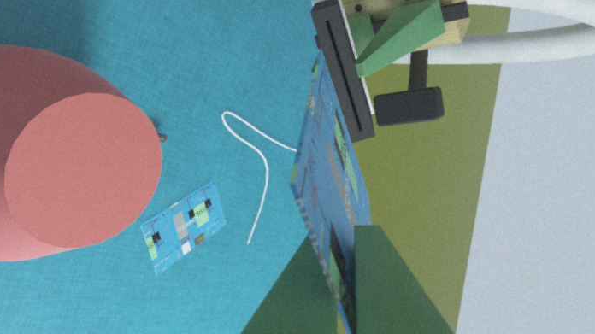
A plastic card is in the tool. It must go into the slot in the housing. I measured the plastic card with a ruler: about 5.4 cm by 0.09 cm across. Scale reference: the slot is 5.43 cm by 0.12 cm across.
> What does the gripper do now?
It's lined up and straight, so guide it straight in.
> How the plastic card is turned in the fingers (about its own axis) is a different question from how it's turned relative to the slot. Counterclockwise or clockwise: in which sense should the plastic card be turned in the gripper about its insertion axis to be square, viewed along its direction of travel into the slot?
Clockwise
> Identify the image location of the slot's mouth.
(344, 77)
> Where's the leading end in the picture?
(345, 127)
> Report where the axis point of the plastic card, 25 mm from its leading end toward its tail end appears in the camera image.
(345, 159)
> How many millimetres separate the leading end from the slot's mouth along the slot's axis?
62 mm
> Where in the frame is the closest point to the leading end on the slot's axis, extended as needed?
(345, 126)
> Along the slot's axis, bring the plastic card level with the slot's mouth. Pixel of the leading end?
(344, 77)
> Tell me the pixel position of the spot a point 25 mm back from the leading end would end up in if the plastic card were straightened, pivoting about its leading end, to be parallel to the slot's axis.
(345, 159)
